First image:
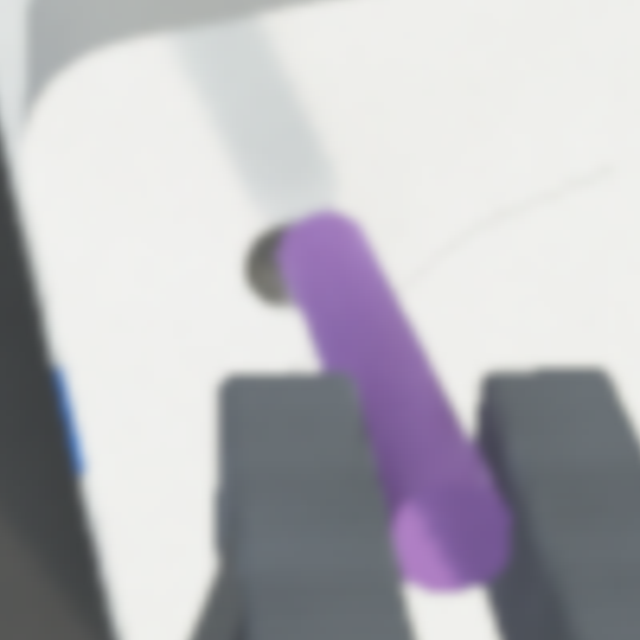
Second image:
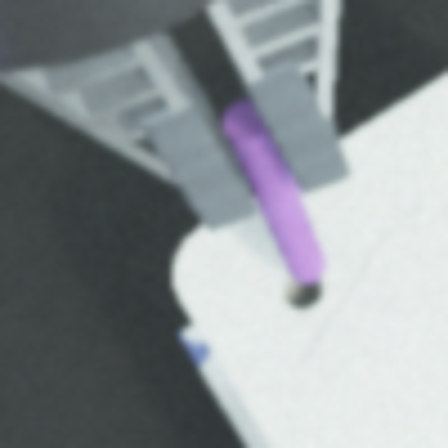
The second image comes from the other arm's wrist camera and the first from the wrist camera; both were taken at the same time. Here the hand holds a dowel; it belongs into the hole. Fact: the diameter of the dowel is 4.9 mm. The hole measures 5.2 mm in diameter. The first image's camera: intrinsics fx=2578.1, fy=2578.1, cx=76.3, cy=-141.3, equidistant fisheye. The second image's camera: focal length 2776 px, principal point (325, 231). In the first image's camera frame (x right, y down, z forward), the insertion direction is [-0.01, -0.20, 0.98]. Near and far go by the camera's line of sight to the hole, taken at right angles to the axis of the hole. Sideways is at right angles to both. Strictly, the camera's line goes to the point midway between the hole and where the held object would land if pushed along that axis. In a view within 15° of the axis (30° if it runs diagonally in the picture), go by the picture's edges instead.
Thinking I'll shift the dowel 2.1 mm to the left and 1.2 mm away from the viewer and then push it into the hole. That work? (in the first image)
Not yet. Swing the dowel's back end 2° to the left, pivoting on its tip. Then make that move, and guide it straight in.
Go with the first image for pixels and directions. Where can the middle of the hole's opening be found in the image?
(289, 267)
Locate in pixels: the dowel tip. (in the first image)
(325, 253)
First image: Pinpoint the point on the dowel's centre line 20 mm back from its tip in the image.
(385, 388)
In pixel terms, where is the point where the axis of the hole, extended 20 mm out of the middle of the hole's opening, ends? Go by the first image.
(328, 417)
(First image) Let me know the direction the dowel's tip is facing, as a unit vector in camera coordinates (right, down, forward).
[-0.04, -0.16, 0.99]
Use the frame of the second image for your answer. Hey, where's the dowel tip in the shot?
(306, 264)
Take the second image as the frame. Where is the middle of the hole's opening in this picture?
(303, 290)
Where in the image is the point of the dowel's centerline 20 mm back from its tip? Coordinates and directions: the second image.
(275, 190)
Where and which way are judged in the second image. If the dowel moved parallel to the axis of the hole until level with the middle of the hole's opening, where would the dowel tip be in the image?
(311, 272)
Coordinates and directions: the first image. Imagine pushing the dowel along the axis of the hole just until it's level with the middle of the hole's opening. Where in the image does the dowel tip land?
(320, 236)
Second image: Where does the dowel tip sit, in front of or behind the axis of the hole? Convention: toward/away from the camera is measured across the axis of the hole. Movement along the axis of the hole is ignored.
behind
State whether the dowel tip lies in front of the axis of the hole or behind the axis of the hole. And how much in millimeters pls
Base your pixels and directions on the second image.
1.5 mm behind
